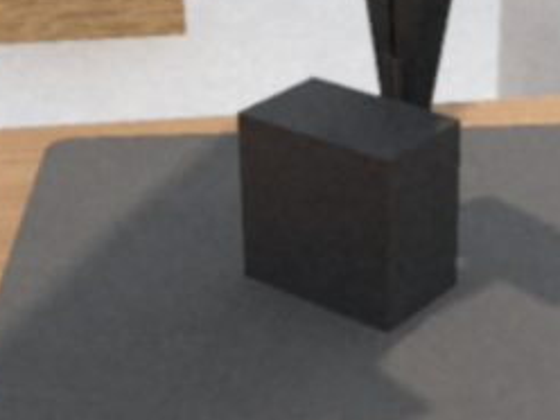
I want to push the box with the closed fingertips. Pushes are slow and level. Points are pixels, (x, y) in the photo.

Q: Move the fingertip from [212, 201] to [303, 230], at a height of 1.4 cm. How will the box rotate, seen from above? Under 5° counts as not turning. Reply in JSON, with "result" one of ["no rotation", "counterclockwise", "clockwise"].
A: {"result": "no rotation"}
